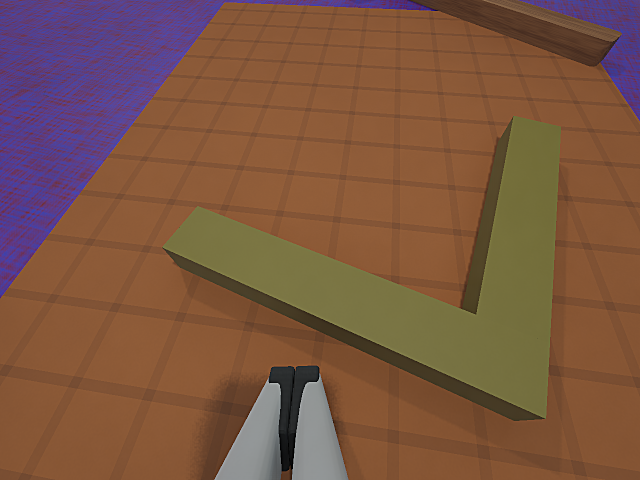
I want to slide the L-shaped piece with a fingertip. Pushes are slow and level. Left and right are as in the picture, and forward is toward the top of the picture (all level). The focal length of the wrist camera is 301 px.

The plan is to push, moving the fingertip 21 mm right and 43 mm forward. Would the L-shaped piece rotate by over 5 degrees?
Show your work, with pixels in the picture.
The push goes from [295, 382] to [350, 271].
In the picture, it goes mostly up.
The center of mass is at [426, 256]. Projected to the push's height, it's at [428, 252].
The push's line passes left of the center of mass.
Pushing up, left of the center of mass, turns it clockwise.
Answer: Yes

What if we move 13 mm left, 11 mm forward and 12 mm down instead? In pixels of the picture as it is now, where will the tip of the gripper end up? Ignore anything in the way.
[266, 356]

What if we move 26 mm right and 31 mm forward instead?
[363, 297]
